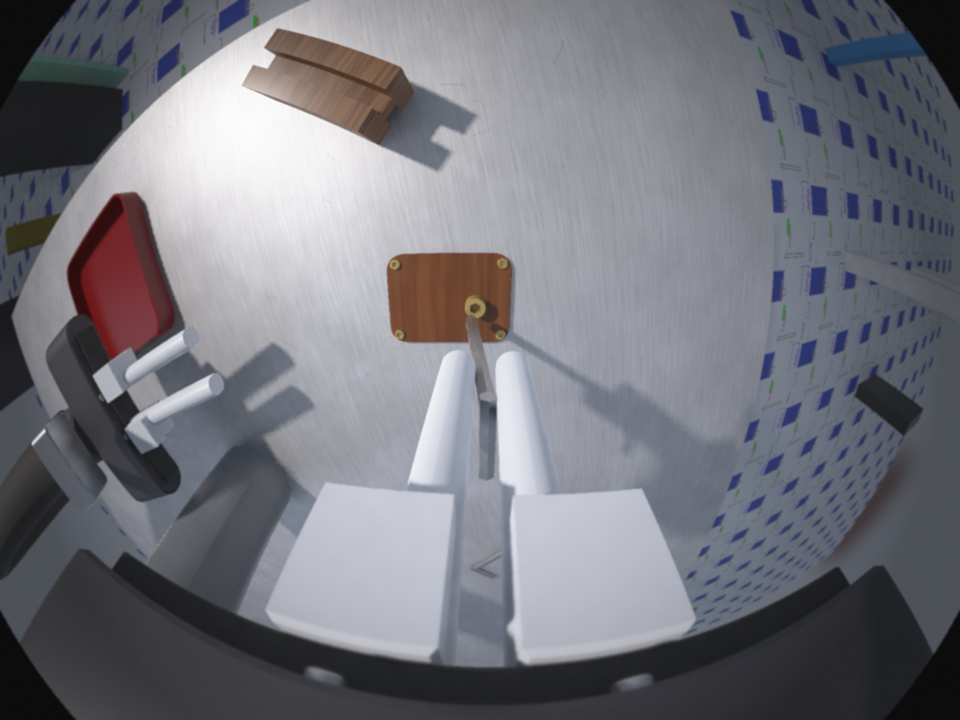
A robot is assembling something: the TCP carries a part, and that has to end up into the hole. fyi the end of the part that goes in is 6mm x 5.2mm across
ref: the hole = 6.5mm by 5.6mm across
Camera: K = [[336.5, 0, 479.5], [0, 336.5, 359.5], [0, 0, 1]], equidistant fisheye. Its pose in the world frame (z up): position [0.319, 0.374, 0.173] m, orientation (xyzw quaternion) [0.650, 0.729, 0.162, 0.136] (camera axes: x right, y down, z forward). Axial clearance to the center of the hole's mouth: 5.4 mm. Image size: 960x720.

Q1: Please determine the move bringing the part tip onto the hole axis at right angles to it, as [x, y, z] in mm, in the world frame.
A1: [-4.8, 1.8, 0.0]
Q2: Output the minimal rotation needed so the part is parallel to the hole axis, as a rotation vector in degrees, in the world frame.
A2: [4, 0, 0]
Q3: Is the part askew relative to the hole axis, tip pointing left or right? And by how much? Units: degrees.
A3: left, 4°
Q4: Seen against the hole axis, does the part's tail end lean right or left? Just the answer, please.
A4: right
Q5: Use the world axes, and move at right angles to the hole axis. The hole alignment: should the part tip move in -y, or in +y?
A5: +y
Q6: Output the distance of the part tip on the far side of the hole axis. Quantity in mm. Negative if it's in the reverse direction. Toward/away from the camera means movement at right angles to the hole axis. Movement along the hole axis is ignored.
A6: 4.7
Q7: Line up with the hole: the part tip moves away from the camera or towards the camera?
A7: towards
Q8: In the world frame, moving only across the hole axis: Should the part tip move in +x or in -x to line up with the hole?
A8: -x
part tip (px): [470, 319]
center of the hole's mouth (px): [475, 308]
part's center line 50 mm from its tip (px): [478, 358]
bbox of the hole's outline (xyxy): [469, 303, 480, 313]
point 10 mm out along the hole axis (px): [475, 313]
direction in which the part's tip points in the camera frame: [-0.09, -0.42, 0.91]
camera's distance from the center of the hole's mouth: 18.3 cm
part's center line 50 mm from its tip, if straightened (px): [469, 358]
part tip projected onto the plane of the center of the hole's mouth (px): [470, 316]
